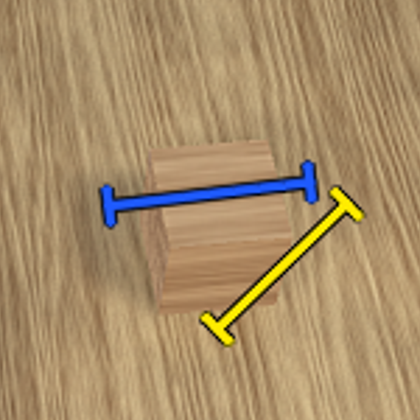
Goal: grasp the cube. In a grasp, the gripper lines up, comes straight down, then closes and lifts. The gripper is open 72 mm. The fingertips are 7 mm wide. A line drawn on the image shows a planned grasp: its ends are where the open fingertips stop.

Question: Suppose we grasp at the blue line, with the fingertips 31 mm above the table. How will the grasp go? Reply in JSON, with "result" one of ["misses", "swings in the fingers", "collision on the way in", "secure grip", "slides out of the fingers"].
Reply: {"result": "secure grip"}
